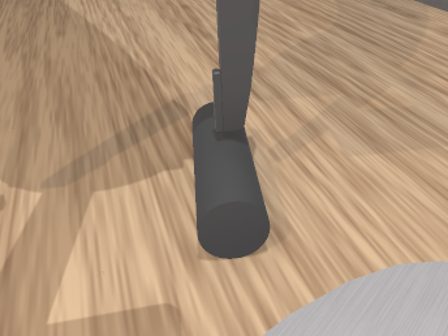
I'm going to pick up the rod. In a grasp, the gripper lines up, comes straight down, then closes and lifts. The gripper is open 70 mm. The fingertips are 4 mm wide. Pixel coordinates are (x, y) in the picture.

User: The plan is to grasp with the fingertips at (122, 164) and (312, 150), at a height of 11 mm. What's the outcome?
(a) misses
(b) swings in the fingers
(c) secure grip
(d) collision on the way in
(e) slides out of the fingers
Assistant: c
